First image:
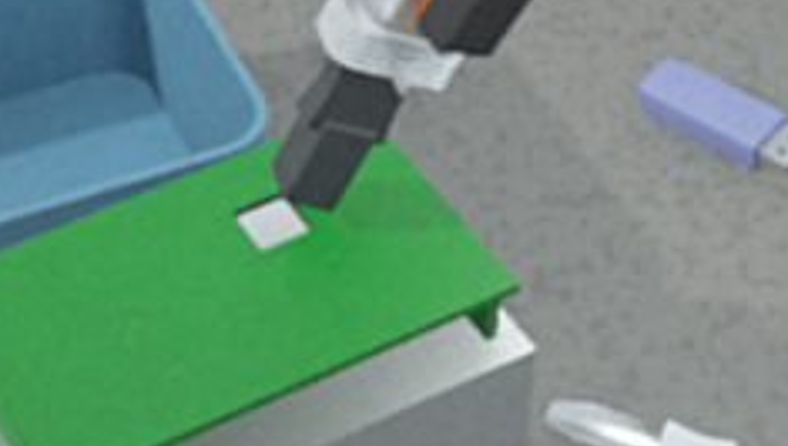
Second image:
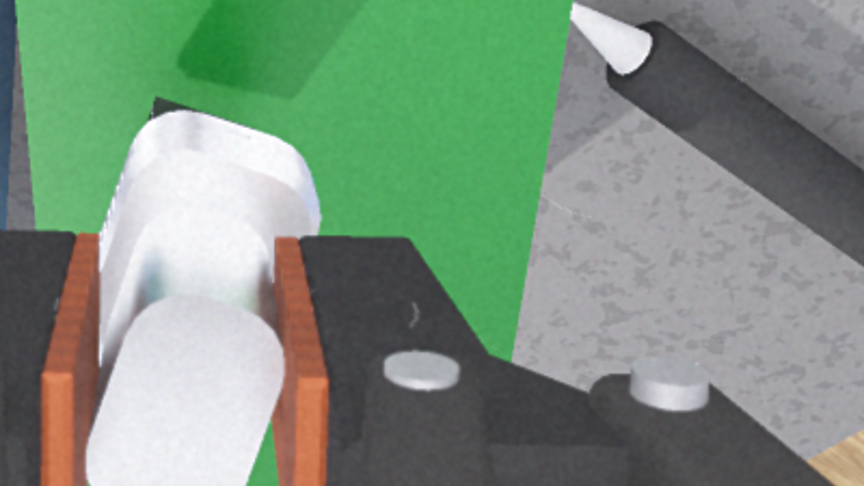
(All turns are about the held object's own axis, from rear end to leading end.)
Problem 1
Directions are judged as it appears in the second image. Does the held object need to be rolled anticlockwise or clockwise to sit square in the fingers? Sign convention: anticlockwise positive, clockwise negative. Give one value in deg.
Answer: 18
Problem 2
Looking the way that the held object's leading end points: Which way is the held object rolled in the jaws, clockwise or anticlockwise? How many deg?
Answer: 18° clockwise
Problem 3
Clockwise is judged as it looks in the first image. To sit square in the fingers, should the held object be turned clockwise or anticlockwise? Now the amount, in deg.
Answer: 18° anticlockwise
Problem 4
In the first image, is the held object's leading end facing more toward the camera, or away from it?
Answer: Away
